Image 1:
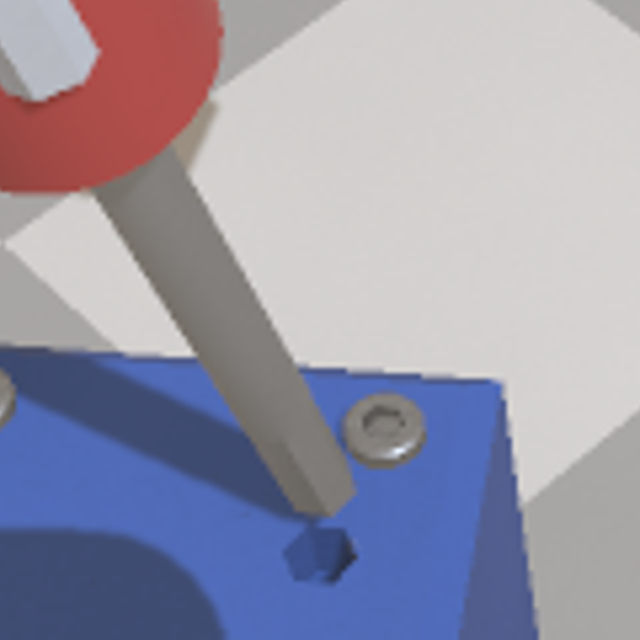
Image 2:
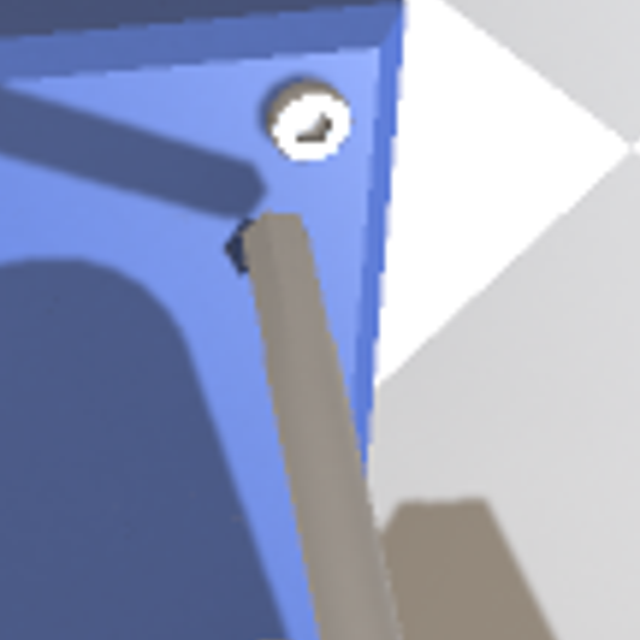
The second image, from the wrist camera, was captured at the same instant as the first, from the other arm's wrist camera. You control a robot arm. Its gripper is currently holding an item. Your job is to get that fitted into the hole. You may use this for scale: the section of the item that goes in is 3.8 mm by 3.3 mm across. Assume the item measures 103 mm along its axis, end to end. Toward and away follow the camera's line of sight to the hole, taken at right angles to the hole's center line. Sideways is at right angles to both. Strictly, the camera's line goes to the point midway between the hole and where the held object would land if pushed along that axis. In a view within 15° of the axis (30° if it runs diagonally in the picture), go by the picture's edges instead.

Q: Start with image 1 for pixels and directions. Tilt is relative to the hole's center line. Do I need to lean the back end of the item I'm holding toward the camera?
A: No.
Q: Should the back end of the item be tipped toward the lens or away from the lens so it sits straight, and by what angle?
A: Away from the lens, 8°
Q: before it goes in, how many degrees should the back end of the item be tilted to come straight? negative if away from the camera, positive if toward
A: -8°
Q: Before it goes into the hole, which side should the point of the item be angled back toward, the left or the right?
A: It should be angled back toward the left.
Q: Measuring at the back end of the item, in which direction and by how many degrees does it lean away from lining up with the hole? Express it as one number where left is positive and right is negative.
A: +8°
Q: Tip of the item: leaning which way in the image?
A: Right
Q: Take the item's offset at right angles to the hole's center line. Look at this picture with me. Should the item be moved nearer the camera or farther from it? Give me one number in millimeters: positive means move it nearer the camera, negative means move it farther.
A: +2 mm
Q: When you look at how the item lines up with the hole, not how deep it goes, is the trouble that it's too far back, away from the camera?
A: Yes
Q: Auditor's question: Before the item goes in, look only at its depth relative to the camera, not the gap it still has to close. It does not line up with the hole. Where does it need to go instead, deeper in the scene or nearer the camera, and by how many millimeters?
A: Nearer the camera, 2 mm
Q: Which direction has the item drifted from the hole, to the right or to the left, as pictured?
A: It has drifted to the right.
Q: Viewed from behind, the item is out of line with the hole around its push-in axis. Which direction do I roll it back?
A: Counterclockwise
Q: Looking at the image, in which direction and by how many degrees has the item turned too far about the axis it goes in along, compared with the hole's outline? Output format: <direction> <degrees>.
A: clockwise 8
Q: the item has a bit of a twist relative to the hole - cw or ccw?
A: cw
